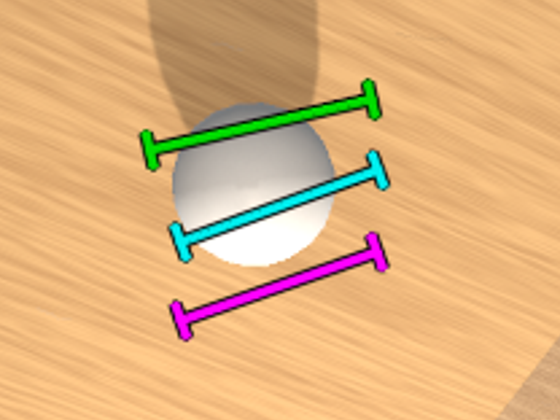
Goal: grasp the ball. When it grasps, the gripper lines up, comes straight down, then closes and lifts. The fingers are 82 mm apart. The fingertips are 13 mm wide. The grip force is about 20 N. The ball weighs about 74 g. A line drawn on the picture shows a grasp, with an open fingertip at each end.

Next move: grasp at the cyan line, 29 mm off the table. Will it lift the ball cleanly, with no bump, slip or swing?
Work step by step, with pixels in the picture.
Open fingertips: (180, 242) and (377, 170)
Way in: clear.
The fingers overlap it by 32 mm from their tips.
Width at the pads: 58 mm
Once gripped, the pads press on it about 20° from head-on.
Weight: about 74 g
Center of mass: (253, 183), 13 mm horizontally from the middle of where it's gripped
The pads can hold that.
Answer: Yes
